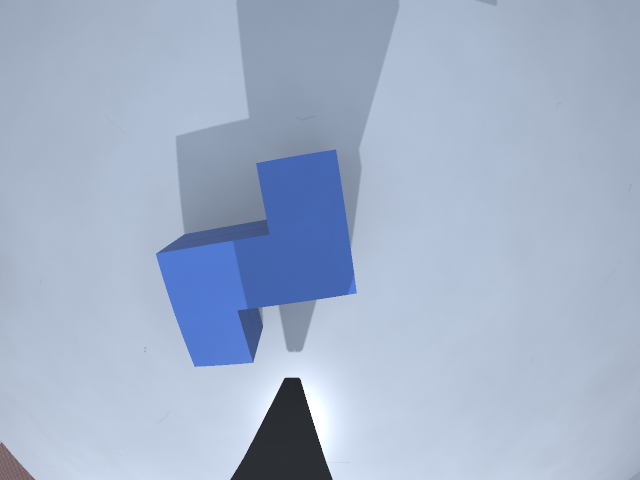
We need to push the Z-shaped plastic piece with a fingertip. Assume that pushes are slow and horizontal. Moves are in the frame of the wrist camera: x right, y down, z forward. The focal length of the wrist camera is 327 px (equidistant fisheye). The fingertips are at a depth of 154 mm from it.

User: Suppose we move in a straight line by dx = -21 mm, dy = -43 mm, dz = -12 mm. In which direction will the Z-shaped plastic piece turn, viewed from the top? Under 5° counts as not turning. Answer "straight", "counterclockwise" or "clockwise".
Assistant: clockwise

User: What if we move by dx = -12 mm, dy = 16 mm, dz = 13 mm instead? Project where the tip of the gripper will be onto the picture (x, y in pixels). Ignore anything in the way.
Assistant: (274, 396)
